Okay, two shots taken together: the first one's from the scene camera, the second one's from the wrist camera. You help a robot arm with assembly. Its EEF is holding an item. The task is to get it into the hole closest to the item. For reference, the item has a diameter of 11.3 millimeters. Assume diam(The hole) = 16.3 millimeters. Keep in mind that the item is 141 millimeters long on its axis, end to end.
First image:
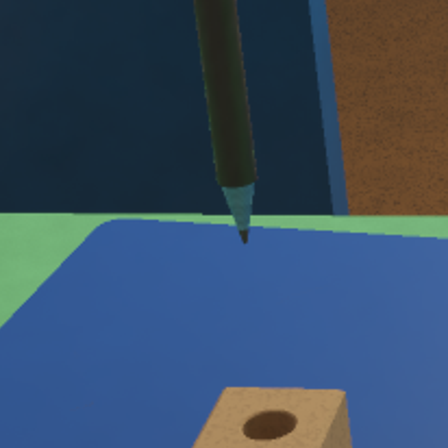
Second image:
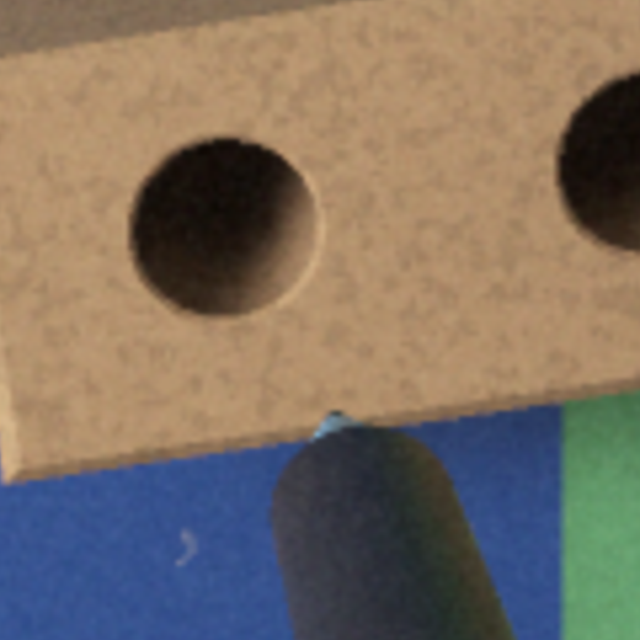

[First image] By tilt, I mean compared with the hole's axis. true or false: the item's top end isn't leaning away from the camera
false

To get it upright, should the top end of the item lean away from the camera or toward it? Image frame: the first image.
toward

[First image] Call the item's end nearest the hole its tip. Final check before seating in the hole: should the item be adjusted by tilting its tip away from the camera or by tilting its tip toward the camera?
It should be adjusted by tilting its tip 3° away from the camera.

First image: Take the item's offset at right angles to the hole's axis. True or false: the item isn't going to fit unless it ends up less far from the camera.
False

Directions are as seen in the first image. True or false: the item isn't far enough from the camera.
True

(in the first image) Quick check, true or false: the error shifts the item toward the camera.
True
